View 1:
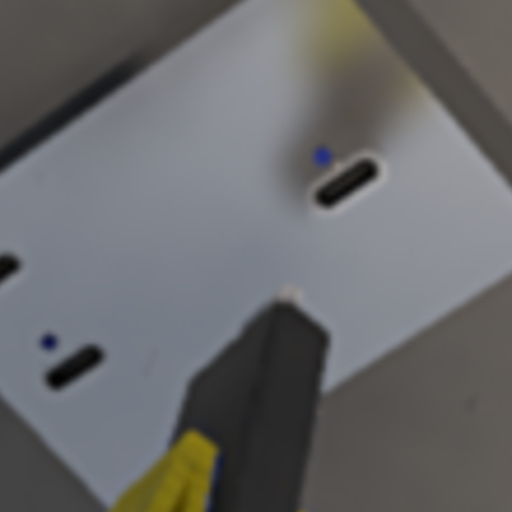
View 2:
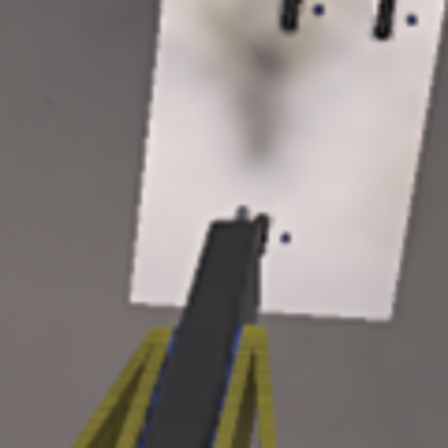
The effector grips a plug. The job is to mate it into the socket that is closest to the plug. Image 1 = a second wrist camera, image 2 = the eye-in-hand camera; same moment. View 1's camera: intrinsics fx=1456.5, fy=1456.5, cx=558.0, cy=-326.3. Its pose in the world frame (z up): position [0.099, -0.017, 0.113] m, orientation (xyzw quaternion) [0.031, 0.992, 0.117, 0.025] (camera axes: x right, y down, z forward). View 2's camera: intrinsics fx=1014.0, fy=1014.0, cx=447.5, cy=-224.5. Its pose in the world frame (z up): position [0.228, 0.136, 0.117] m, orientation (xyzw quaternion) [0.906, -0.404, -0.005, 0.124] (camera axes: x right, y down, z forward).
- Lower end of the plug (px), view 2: (243, 228)
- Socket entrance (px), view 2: (259, 235)
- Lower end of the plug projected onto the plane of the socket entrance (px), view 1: (295, 244)
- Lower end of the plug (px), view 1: (271, 310)
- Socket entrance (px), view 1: (347, 183)

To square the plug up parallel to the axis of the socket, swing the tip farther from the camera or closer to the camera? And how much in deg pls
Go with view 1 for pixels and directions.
0°

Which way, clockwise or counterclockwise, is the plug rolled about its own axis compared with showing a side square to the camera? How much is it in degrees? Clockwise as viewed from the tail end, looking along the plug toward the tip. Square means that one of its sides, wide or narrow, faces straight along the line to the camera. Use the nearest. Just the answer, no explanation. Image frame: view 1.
30° clockwise
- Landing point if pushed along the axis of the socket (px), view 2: (251, 182)
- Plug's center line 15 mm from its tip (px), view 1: (244, 418)

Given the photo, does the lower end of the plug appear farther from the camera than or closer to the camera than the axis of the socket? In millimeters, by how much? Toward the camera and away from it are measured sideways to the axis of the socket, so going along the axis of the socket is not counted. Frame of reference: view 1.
9.4 mm farther

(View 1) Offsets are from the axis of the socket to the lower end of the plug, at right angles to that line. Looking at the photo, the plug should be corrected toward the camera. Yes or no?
Yes
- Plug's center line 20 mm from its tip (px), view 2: (218, 331)
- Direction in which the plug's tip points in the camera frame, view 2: [-0.03, -0.25, 0.97]
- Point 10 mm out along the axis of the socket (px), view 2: (254, 278)

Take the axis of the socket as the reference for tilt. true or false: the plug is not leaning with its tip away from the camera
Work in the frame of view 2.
true
